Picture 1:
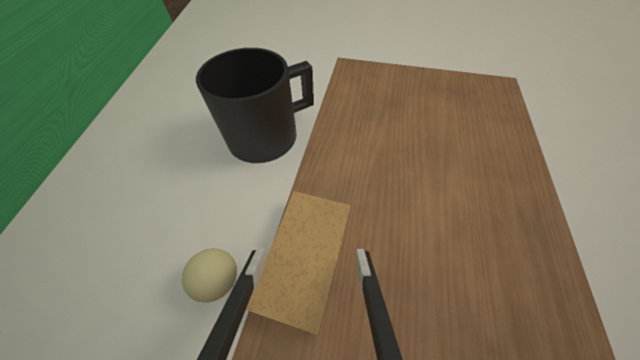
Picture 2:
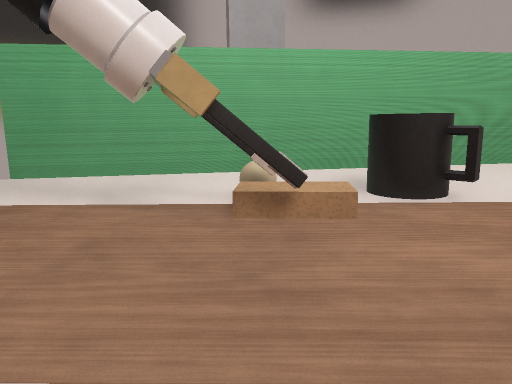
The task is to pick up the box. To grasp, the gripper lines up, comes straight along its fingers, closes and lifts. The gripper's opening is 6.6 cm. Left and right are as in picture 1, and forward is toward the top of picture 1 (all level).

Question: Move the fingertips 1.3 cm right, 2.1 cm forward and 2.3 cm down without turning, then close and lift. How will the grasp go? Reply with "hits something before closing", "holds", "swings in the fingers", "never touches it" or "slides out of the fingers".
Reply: hits something before closing

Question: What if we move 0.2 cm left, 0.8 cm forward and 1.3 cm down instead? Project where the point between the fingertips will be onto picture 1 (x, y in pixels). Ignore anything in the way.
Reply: (308, 251)

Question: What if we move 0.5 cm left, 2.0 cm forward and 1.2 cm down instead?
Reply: (305, 235)

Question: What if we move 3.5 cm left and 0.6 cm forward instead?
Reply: (262, 249)

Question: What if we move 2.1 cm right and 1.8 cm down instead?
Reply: (337, 263)

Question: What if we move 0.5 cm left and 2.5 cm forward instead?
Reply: (305, 225)
